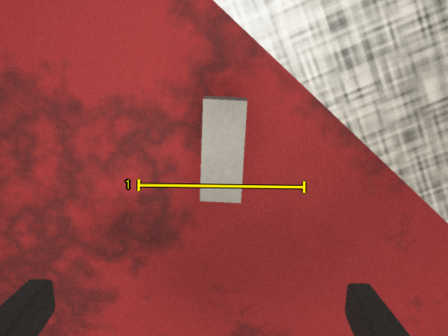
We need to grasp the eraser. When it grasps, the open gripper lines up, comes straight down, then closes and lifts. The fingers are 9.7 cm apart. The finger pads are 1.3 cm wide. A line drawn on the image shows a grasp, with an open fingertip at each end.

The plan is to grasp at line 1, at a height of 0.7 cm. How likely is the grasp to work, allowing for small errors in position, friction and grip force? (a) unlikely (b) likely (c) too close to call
b
